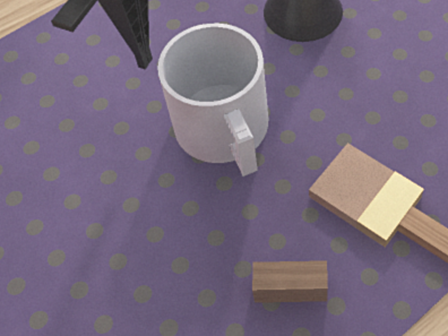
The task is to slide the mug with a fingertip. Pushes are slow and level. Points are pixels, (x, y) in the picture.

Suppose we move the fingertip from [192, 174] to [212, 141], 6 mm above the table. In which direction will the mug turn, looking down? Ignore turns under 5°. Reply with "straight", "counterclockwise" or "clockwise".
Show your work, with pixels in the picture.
In the picture, it goes mostly up.
The center of mass is at [219, 104]. Projected to the push's height, it's at [223, 123].
The push's line passes through the center of mass.
Pushing up, through the center of mass, slides it with almost no turn.
Answer: straight
